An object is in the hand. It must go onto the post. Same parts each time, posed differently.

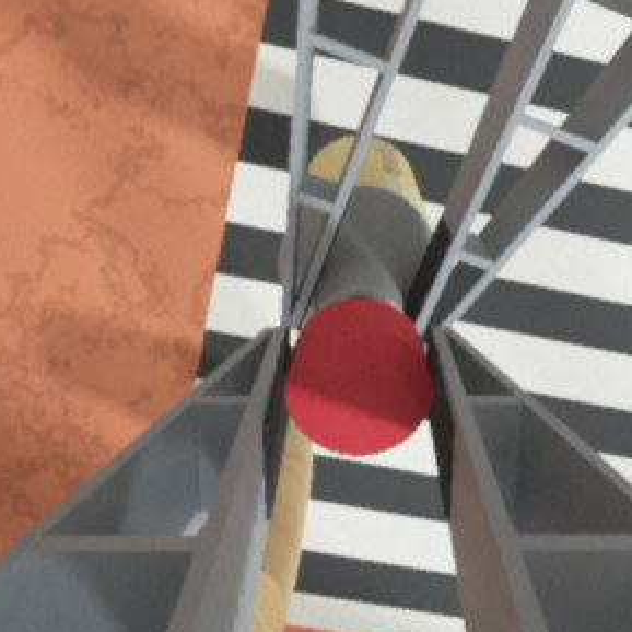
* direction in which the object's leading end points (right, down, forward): [-0.01, -0.27, 0.96]

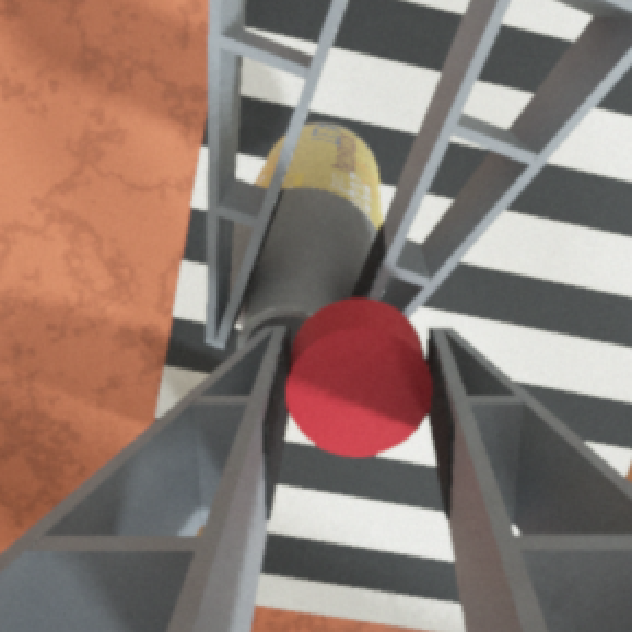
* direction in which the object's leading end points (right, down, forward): [-0.04, -0.29, 0.96]

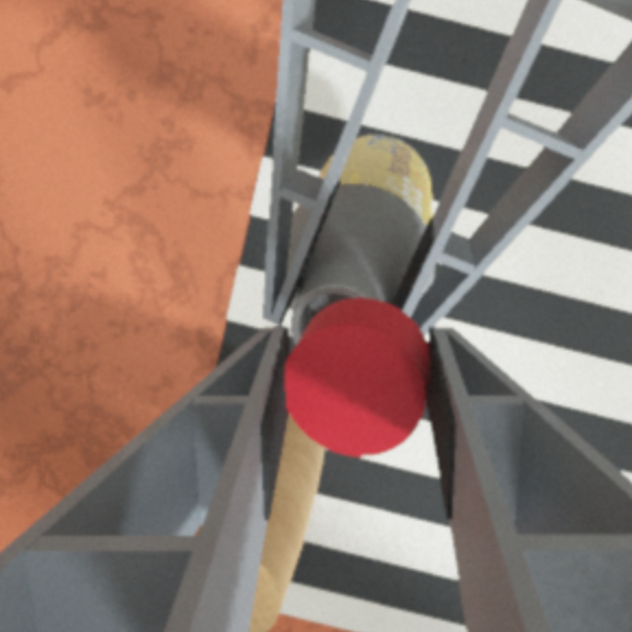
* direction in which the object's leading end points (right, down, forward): [0.18, -0.26, 0.95]

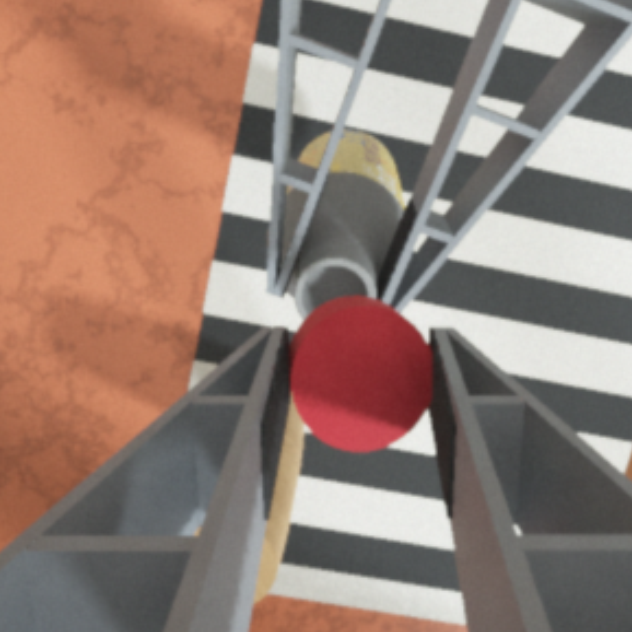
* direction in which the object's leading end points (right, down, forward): [-0.17, -0.02, 0.99]

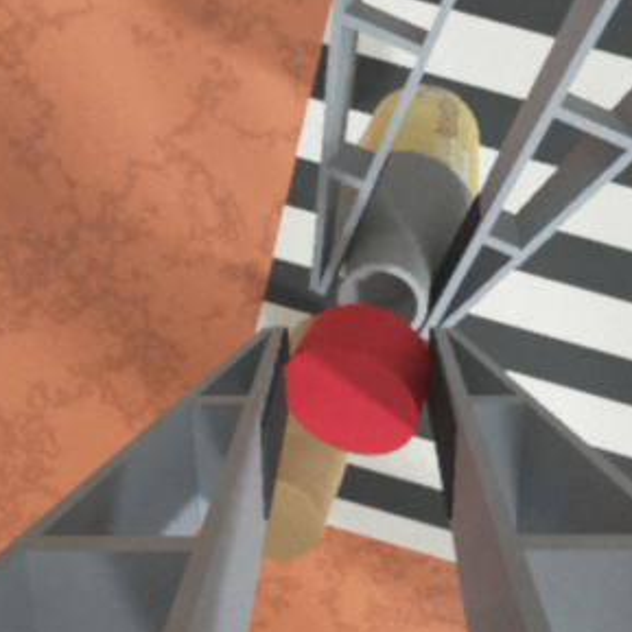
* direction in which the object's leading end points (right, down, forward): [0.30, -0.48, 0.82]

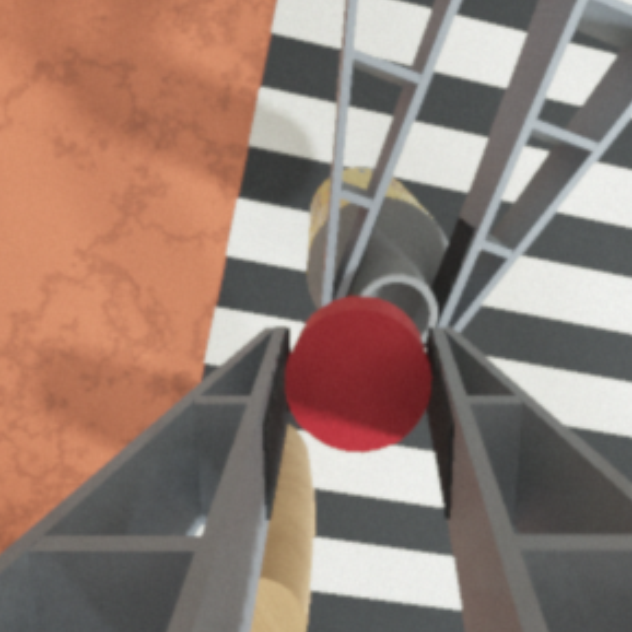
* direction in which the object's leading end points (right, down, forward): [0.01, -0.07, 1.00]

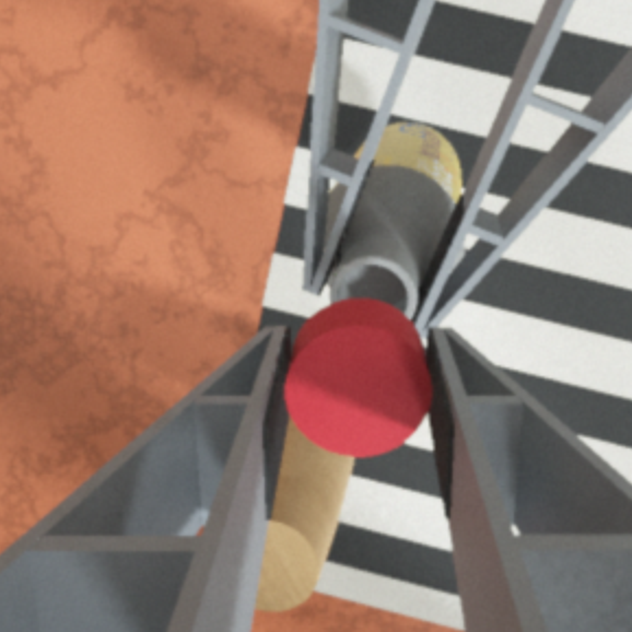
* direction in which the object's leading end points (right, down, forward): [-0.01, -0.27, 0.96]

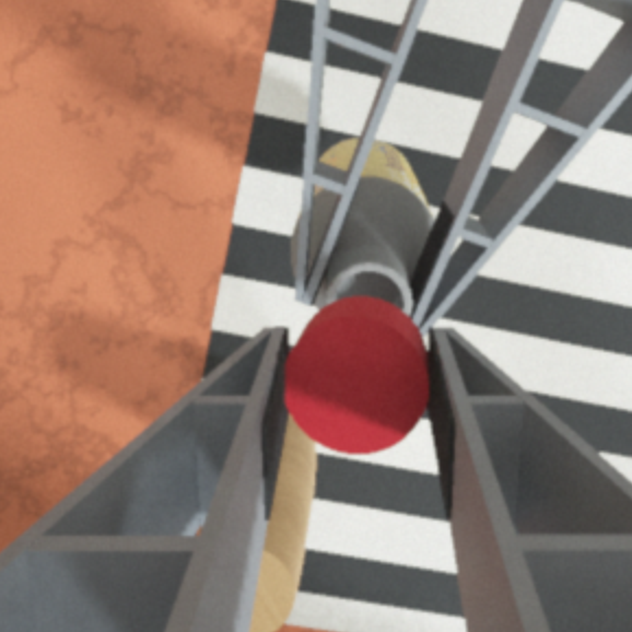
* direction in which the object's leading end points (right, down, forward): [0.09, -0.16, 0.98]
